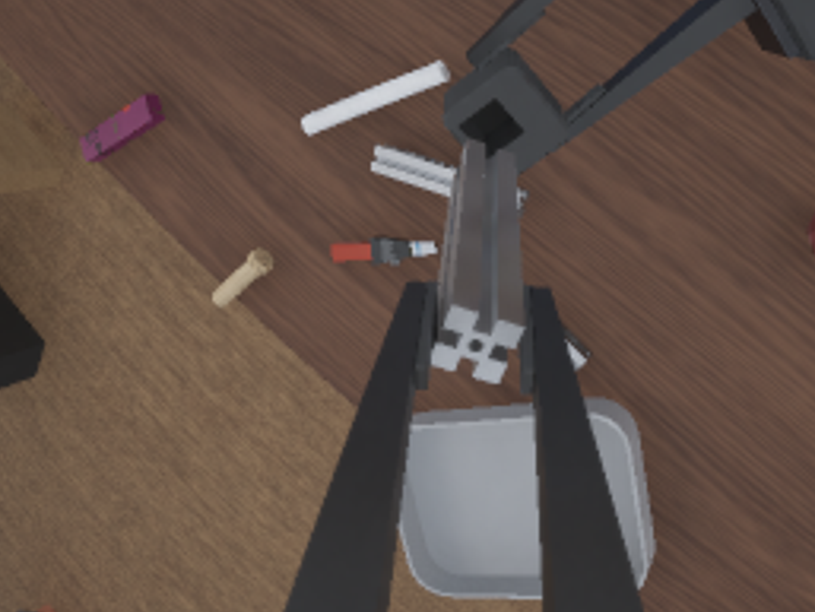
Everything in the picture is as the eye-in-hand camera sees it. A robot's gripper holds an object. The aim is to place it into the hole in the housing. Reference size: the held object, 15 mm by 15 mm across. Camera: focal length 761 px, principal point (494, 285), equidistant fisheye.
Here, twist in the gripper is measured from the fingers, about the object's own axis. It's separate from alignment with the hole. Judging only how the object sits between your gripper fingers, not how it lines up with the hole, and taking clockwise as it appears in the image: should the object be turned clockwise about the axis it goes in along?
No
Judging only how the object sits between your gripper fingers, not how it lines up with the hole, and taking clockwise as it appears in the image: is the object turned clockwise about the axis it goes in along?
Yes
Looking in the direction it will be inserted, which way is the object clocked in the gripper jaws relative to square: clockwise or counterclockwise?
Clockwise
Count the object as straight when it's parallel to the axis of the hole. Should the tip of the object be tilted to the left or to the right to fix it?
The tip should be tilted to the left.
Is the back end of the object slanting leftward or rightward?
It slants leftward.
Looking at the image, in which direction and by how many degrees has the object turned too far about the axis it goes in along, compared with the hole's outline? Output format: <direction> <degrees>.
counterclockwise 31
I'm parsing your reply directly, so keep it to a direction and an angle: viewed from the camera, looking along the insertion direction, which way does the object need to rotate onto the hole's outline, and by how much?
clockwise 31°
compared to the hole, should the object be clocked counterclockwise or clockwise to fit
clockwise
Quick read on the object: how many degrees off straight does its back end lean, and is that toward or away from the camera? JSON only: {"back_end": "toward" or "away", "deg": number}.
{"back_end": "toward", "deg": 4}
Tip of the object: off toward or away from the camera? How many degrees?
Away, 4°
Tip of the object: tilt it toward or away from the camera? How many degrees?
Toward, 4°
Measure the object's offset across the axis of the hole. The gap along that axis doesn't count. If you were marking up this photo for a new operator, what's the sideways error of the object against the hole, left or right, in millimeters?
Left, 3.8 mm
